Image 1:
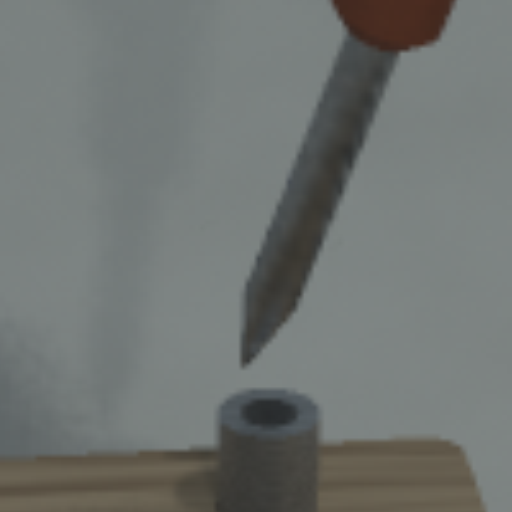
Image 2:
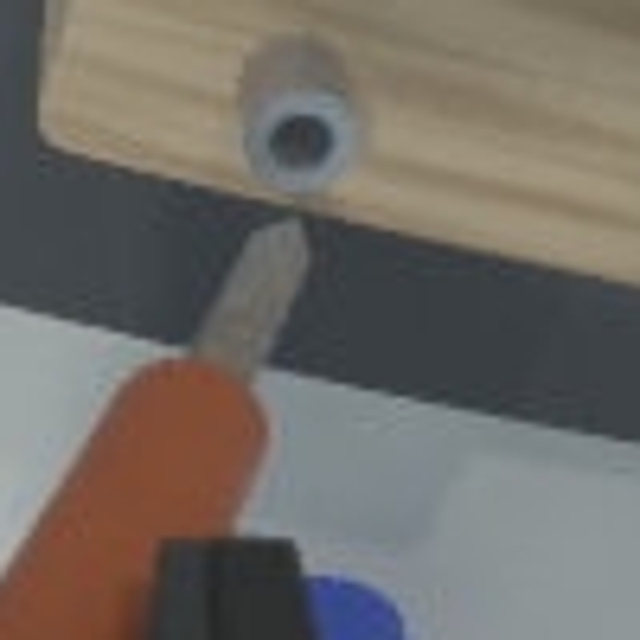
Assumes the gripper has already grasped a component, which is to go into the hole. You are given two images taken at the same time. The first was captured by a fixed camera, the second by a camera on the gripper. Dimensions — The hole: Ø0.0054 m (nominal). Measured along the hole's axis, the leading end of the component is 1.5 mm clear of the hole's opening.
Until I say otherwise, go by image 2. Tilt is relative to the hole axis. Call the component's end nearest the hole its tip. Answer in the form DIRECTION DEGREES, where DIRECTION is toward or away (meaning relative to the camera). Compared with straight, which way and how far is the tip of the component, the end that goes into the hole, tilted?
away 14
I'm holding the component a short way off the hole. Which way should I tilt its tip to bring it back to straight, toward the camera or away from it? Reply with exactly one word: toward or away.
toward
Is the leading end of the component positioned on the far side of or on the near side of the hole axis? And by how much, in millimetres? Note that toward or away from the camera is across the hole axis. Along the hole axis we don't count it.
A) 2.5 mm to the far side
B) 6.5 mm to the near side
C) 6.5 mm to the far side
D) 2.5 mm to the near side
C
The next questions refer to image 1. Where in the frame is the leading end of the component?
[243, 365]
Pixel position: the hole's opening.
[269, 412]
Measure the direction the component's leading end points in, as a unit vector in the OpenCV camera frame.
[-0.33, 0.75, 0.58]
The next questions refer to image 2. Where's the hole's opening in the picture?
[302, 142]
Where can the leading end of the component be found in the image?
[294, 222]
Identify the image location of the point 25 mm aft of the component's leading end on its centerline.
[231, 347]
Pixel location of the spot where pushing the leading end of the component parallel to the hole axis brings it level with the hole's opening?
[292, 212]
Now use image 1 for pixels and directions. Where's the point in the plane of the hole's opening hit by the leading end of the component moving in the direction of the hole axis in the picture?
[243, 380]
